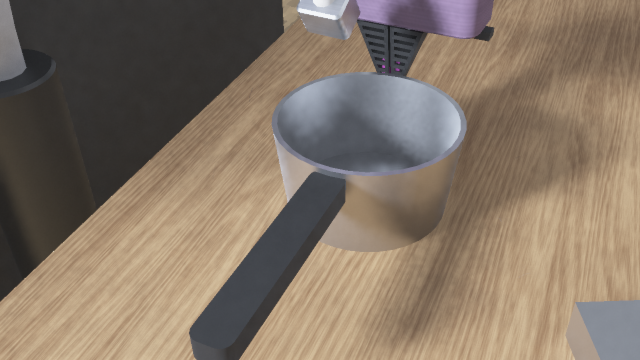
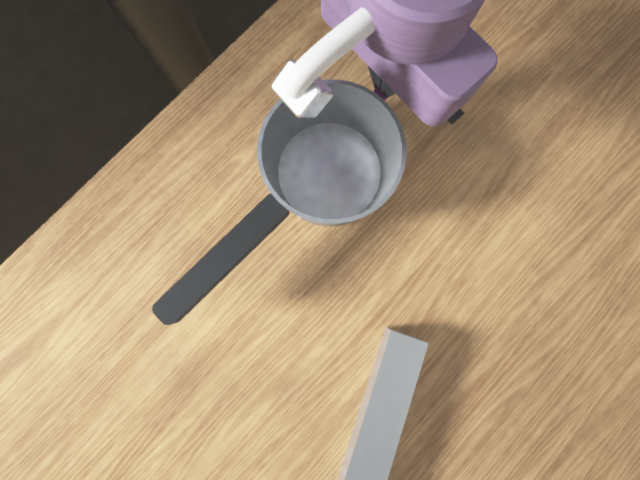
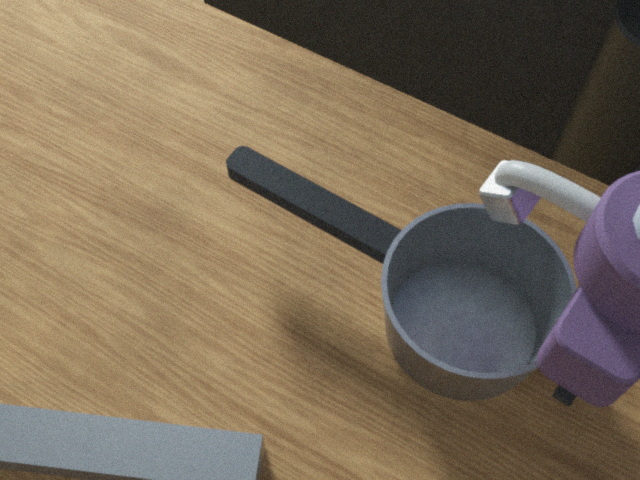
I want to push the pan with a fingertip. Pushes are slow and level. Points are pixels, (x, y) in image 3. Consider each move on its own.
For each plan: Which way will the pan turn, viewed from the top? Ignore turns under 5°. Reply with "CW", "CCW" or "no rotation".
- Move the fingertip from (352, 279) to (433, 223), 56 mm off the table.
CW
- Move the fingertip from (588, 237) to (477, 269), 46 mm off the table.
CCW
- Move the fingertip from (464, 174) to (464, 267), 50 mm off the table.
no rotation
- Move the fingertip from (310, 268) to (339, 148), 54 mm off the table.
CW
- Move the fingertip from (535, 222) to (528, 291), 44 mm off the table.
CW
